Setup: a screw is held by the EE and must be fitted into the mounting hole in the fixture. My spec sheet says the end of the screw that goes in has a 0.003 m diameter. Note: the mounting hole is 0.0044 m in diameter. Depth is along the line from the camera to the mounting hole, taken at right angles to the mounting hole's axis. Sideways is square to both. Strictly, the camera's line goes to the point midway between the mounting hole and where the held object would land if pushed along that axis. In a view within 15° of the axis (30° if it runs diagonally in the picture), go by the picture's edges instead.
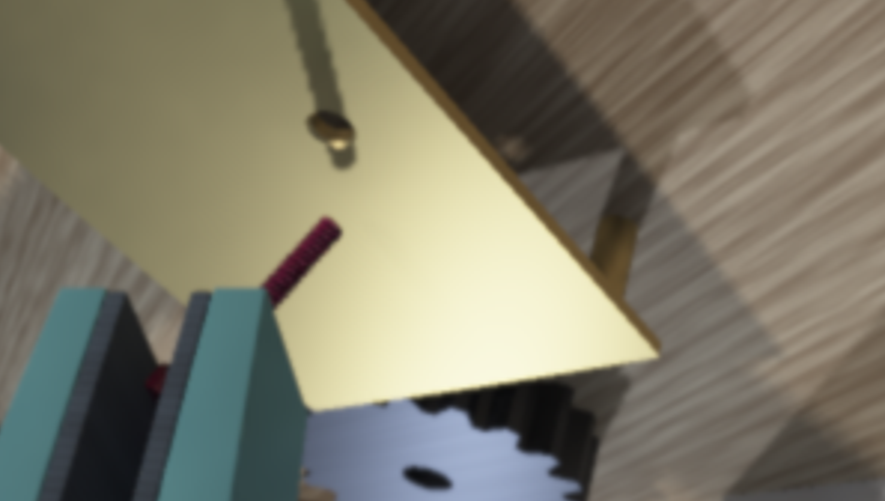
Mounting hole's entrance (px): (331, 129)
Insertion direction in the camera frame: [0.17, -0.80, 0.57]
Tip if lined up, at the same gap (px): (319, 156)
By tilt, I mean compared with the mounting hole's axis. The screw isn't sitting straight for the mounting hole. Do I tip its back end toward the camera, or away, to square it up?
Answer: Toward
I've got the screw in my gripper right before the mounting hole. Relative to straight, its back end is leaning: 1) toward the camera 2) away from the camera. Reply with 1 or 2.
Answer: 2
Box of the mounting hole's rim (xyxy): [309, 113, 352, 144]
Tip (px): (332, 225)
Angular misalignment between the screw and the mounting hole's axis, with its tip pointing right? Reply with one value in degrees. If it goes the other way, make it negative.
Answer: +19
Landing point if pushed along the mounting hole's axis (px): (343, 199)
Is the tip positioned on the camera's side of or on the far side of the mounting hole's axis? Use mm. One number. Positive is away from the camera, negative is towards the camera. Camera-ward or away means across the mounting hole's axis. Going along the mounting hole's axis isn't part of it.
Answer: +10.0
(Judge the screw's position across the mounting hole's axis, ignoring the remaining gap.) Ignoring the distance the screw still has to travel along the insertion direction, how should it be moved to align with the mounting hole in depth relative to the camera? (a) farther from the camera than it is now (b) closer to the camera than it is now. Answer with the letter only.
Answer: b
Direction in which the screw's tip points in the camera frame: [0.51, -0.70, 0.49]
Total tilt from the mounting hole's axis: 21°
